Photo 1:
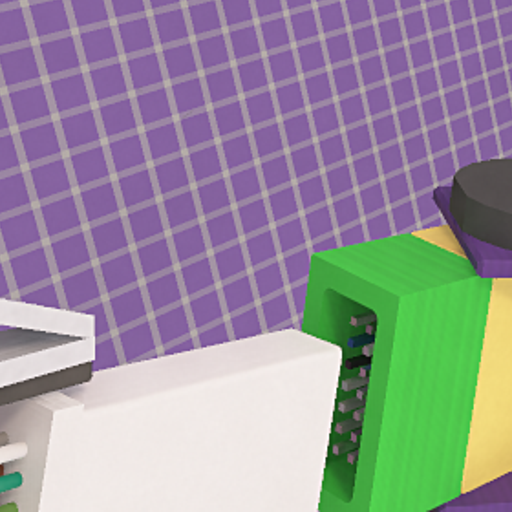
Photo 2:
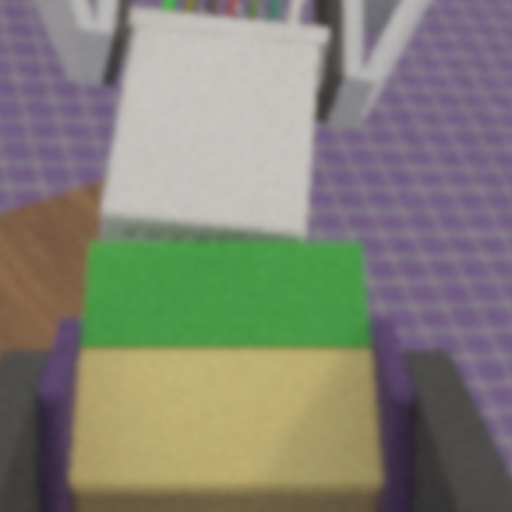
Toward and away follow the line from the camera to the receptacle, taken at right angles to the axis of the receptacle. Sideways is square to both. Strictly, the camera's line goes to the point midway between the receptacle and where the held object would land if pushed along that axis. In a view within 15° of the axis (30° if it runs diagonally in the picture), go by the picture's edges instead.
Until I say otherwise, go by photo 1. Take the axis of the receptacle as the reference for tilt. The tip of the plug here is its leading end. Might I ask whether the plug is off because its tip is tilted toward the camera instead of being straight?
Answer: No
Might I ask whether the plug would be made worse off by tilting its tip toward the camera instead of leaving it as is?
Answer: No
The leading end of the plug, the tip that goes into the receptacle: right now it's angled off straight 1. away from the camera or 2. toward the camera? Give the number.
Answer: 1
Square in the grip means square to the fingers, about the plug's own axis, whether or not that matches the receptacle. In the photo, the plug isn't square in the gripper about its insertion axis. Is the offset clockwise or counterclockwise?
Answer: Clockwise
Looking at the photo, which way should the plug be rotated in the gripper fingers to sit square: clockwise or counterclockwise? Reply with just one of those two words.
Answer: counterclockwise
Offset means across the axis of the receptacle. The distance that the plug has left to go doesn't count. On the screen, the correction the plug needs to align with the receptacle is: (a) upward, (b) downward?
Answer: (a) upward
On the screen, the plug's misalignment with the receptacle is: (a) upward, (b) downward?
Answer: (b) downward
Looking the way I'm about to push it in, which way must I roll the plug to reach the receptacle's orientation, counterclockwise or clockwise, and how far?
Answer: Clockwise, 3.5°.
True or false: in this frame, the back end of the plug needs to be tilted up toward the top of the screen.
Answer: False
